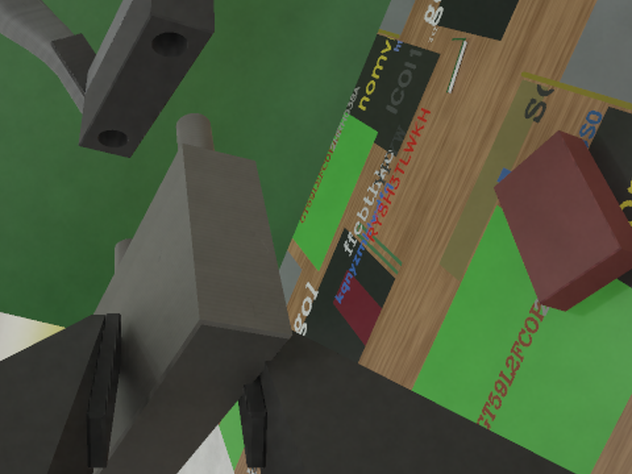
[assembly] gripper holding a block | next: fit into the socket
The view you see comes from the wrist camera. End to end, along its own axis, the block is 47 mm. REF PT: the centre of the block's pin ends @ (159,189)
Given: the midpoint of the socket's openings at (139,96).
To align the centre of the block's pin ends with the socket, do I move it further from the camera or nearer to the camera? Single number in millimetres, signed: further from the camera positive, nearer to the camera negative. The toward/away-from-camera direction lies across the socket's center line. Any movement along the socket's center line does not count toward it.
0

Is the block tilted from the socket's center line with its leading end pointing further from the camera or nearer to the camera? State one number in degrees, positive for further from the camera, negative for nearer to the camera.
13

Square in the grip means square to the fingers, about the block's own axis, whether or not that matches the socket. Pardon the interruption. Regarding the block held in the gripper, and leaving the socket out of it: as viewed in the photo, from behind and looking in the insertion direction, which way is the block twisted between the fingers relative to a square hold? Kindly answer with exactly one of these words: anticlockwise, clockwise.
clockwise

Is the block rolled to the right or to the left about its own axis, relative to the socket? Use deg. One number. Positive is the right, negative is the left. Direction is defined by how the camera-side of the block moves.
-1

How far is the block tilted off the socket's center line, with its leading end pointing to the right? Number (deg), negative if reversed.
-4

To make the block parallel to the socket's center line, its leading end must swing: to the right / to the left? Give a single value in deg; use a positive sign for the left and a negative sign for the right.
-4
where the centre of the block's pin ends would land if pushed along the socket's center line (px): (162,96)
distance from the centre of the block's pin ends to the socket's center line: 5 mm
